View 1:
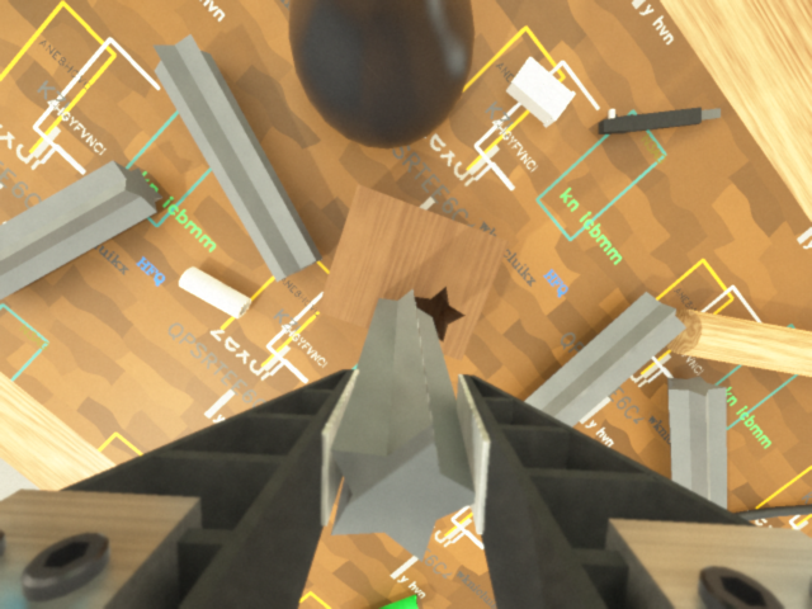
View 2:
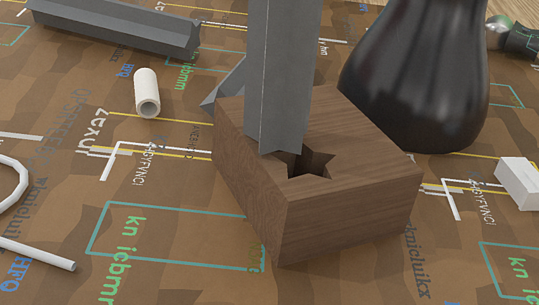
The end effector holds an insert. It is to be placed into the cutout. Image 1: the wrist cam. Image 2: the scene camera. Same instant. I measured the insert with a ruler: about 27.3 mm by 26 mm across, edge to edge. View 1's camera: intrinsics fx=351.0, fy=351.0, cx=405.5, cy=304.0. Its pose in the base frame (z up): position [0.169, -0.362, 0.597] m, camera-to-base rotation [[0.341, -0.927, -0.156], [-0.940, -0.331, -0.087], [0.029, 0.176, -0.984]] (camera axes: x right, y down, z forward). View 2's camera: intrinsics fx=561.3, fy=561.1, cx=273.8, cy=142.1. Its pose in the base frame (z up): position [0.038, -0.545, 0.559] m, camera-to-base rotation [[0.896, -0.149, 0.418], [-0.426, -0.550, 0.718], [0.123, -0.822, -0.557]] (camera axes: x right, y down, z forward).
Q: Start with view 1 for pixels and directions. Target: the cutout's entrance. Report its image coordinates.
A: (435, 314)
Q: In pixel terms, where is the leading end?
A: (402, 316)
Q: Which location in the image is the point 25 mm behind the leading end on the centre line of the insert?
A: (402, 332)
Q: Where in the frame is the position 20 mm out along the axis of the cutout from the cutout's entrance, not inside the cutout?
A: (440, 324)
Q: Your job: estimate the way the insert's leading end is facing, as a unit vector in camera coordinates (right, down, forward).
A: [-0.01, -0.23, 0.97]
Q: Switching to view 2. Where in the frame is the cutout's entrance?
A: (304, 160)
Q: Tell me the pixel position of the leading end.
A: (276, 138)
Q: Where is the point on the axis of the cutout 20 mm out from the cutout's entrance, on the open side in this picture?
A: (312, 118)
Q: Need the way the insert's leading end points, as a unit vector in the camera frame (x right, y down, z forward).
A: [-0.07, 0.81, 0.58]
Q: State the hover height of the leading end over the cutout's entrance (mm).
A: 1.9
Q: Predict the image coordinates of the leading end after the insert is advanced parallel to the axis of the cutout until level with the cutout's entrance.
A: (276, 142)
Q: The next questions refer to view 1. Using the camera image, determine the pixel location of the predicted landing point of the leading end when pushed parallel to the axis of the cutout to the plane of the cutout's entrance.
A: (402, 315)
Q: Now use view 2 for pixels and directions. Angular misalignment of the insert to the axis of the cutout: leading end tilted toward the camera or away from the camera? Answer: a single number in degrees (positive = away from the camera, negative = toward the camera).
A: 2
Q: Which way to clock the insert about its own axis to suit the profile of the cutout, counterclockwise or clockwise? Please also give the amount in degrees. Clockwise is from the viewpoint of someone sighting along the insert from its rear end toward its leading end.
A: 1° counterclockwise
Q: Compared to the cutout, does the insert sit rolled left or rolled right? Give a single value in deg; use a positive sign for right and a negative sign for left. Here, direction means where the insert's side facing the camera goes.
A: -1
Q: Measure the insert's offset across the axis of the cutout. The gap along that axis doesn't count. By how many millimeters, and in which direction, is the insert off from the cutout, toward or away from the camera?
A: 9.7 mm away from the camera
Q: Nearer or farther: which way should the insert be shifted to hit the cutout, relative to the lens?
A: Nearer
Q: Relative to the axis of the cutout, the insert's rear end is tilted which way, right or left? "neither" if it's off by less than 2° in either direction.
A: Left
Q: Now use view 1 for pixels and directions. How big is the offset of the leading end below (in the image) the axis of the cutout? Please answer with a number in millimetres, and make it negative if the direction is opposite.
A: 0.2
